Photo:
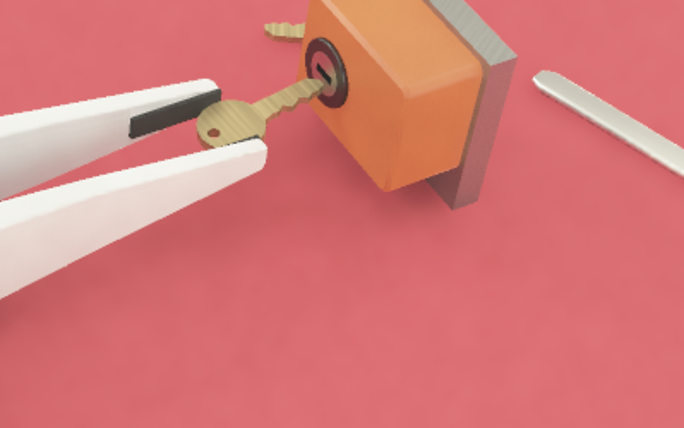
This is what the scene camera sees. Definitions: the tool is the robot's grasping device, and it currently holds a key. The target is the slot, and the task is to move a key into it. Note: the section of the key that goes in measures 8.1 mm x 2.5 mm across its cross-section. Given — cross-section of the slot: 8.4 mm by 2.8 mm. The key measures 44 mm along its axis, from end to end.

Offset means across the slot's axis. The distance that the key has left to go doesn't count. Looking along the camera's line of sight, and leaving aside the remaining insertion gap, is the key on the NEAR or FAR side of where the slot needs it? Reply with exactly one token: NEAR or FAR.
FAR
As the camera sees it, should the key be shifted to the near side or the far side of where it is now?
the near side
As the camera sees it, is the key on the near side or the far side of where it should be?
the far side
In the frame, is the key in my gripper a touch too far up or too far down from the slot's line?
down
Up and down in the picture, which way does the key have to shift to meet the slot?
Up
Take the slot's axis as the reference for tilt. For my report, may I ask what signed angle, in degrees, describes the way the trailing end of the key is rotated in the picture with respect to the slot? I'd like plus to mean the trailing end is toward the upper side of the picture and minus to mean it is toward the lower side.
-7°
